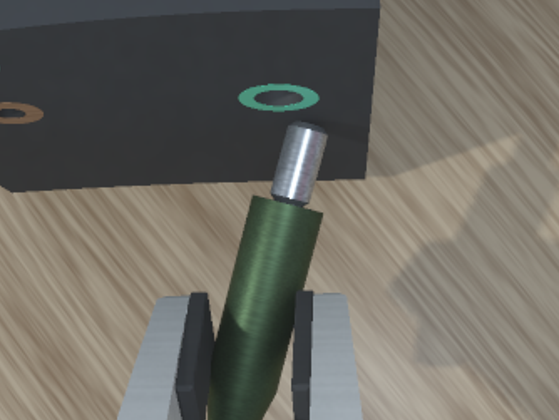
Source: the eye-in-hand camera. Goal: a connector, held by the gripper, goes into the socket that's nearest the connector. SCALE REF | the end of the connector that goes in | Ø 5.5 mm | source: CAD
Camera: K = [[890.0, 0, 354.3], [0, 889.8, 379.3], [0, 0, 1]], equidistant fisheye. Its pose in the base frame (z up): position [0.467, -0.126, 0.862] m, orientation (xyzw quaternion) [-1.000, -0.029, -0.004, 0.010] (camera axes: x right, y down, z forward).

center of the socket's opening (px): [278, 98]
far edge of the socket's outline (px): [279, 106]
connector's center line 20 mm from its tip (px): [271, 268]
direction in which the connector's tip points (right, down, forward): [0.26, -0.95, -0.18]

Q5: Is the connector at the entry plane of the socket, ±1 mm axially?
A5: yes
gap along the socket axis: 0.8 mm
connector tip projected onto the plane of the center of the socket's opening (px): [309, 119]
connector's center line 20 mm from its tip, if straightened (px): [310, 272]

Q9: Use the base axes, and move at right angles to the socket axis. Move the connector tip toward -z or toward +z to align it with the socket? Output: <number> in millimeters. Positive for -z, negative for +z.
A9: -8.9

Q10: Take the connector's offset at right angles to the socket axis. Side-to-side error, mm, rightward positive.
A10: 4.0 mm

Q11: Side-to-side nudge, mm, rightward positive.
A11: -4.0 mm

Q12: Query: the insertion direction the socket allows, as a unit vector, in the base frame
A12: [-0.07, 1.00, 0.00]

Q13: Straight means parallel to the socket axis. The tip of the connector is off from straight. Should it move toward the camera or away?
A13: away

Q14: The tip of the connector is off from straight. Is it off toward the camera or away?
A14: toward

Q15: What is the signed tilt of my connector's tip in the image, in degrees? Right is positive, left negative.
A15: 15°

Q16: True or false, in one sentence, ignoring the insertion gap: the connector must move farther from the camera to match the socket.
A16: False, it must not move farther from the camera.

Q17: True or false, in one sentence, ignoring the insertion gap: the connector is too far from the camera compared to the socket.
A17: True, it is too far from the camera.
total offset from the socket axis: 9.5 mm
